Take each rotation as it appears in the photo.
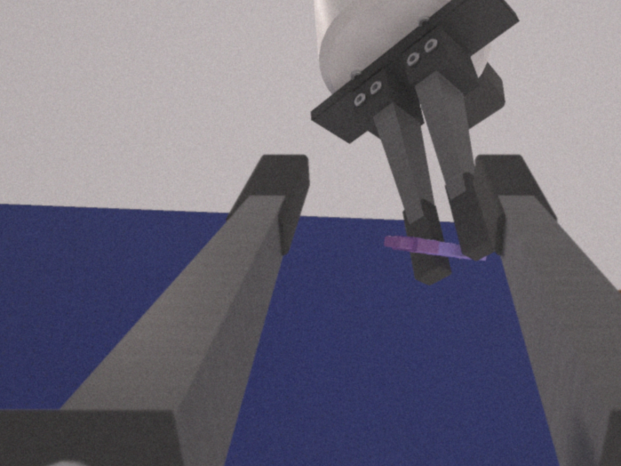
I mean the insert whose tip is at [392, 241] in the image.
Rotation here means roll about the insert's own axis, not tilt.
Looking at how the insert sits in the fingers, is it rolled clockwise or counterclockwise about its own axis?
Clockwise
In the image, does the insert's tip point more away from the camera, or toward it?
Toward
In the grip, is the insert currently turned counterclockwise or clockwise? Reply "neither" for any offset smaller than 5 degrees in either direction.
Clockwise
